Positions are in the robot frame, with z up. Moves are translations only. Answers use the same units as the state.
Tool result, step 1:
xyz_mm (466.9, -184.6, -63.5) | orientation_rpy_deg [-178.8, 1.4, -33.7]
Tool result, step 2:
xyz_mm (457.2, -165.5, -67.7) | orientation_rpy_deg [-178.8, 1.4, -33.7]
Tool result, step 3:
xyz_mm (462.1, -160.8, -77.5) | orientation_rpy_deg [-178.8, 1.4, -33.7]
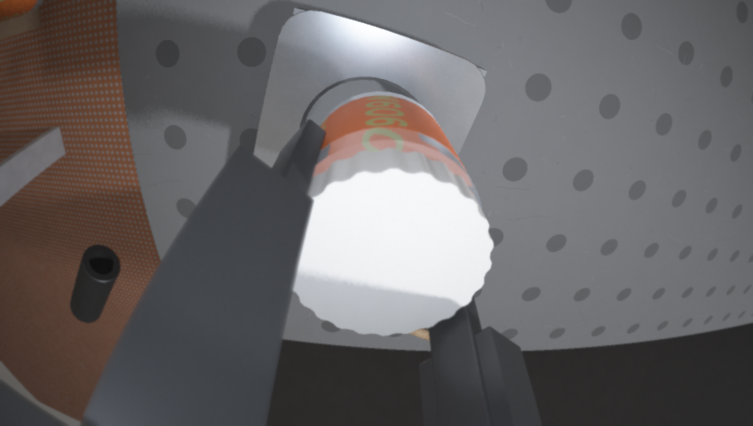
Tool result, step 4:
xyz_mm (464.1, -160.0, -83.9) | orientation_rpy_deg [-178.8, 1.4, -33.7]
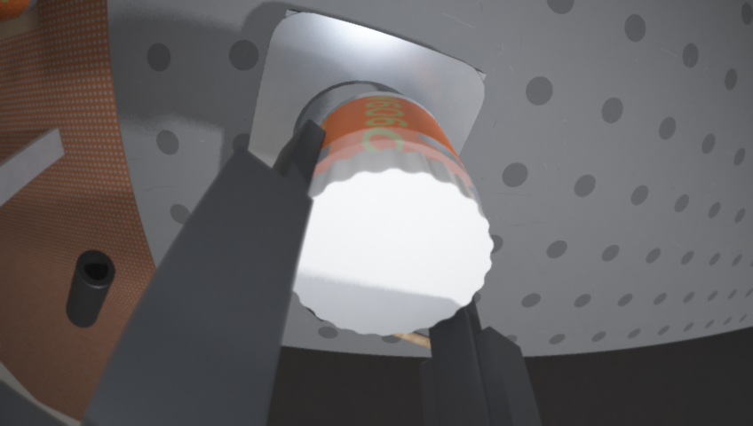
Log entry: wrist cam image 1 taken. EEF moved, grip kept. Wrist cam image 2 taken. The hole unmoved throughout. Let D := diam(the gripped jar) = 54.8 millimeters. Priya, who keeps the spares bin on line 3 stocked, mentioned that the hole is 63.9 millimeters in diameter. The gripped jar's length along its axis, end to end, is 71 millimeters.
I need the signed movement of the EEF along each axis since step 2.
(6.9, 5.5, -16.2)

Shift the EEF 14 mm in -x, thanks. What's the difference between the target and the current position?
(-14.0, 0.0, 0.0)
